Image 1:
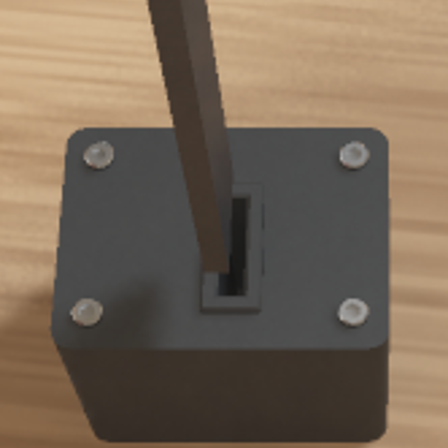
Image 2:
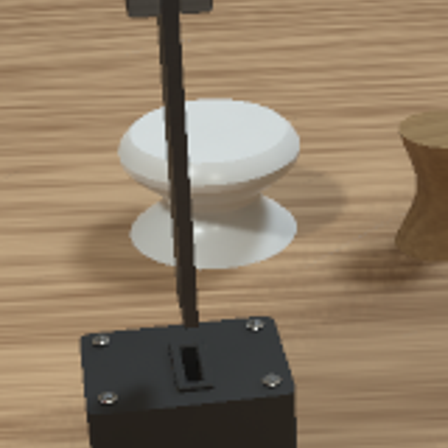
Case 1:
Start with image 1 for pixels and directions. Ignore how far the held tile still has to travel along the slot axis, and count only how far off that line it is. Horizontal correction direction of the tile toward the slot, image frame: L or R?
R
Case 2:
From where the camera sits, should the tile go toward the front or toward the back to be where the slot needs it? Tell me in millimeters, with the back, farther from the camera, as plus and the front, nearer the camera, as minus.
+5.2 mm
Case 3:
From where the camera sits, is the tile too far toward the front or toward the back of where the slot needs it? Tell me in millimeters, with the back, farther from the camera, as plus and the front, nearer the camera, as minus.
-5.2 mm
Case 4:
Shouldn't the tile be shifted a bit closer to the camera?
No
